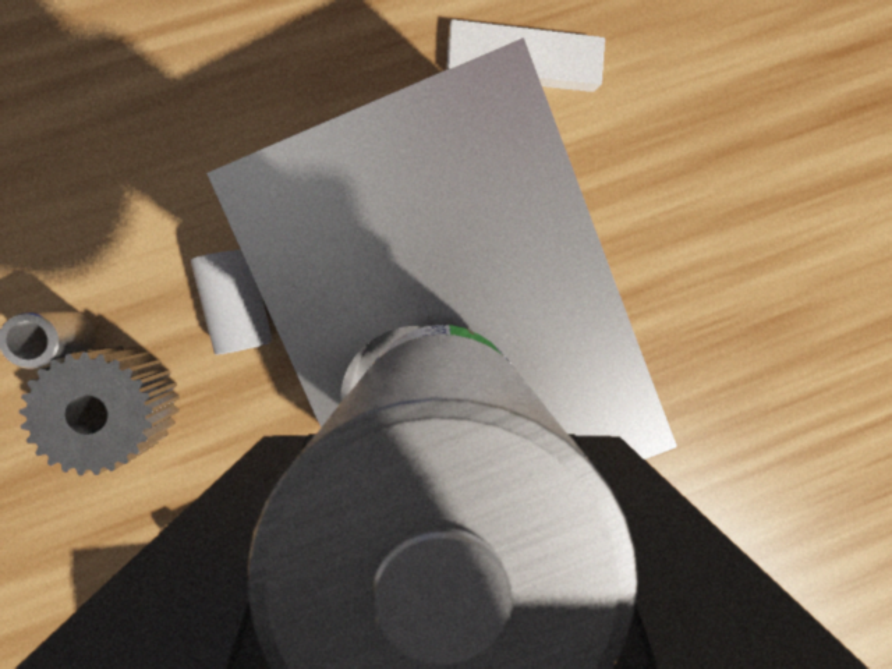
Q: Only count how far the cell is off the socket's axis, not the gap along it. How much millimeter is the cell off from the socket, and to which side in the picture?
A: 6 mm to the right
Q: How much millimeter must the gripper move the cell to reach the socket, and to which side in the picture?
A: 6 mm to the left
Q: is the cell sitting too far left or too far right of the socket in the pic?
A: too far right
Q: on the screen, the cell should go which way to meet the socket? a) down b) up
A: a
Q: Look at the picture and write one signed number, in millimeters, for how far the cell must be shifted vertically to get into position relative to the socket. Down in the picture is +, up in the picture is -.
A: +2 mm
